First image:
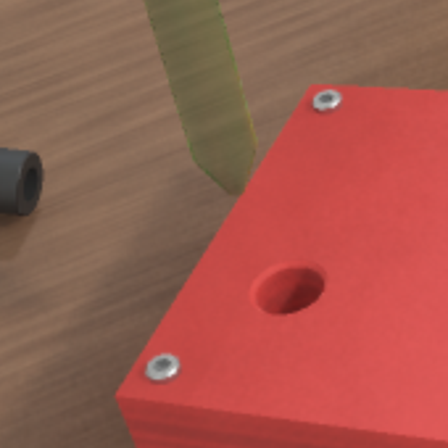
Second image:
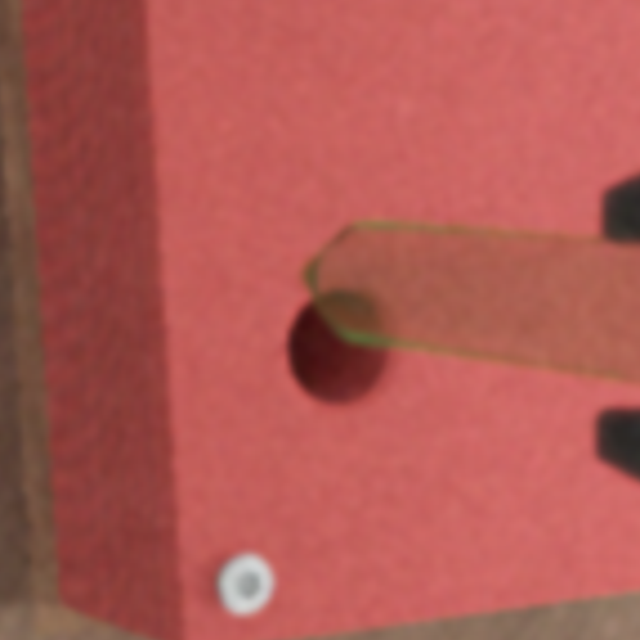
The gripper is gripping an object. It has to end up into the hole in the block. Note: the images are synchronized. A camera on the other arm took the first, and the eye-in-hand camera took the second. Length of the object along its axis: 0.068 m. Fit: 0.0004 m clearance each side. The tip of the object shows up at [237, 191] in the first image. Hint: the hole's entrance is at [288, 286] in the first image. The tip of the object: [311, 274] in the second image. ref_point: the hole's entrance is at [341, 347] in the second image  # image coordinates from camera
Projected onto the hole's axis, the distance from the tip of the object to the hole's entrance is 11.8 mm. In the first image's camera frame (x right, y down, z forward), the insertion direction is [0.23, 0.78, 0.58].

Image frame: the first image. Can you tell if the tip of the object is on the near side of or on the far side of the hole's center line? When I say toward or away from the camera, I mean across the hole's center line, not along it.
Far side

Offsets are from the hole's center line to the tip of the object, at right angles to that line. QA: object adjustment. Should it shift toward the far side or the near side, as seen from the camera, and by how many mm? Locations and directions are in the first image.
Near side, 10.5 mm

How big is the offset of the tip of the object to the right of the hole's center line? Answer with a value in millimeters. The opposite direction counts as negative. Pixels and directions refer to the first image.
-2.7

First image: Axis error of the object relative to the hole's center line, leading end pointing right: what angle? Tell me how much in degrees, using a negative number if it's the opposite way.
-1.7

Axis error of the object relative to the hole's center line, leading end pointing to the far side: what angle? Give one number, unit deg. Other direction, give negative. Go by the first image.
+6.0
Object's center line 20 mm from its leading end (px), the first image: [207, 90]
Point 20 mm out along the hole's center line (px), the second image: [453, 354]
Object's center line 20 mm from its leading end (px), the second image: [449, 290]
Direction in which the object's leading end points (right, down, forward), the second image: [-0.47, -0.08, 0.88]
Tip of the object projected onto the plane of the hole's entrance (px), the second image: [252, 275]
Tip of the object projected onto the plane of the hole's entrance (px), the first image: [257, 250]
